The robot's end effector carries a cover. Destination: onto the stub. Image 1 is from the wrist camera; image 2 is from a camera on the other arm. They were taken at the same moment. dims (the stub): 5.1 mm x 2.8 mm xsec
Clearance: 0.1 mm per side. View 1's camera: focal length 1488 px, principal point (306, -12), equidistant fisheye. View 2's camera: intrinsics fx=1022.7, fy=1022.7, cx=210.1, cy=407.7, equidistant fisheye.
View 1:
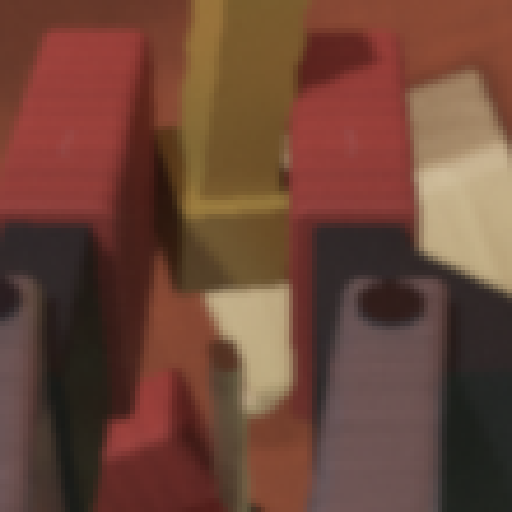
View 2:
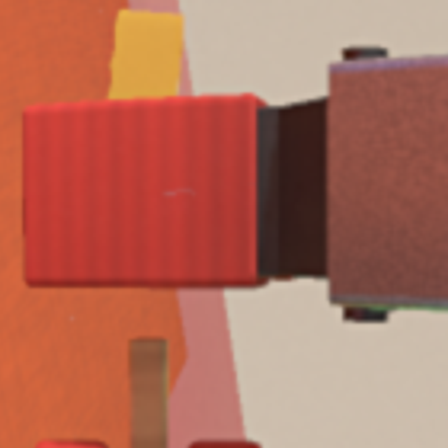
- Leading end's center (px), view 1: (215, 246)
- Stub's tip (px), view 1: (225, 354)
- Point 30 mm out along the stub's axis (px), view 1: (213, 75)
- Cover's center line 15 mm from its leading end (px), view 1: (234, 110)
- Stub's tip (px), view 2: (148, 339)
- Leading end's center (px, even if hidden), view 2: (129, 255)
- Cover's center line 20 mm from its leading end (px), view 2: (143, 103)
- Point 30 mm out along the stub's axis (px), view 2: (147, 106)
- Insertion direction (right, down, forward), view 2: [0.00, 0.99, 0.17]
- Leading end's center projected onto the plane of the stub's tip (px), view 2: (129, 339)
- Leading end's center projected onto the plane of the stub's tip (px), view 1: (220, 338)

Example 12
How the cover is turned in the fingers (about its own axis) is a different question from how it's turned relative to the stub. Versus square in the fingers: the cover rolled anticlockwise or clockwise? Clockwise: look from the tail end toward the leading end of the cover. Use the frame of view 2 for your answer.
Anticlockwise

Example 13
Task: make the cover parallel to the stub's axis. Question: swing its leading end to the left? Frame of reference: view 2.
No

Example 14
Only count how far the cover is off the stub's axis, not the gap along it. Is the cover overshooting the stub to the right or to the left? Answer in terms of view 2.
left

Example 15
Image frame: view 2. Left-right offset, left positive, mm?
2.4 mm

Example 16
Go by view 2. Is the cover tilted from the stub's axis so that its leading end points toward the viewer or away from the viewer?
Toward

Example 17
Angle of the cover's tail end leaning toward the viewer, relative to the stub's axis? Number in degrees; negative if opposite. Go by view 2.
-7
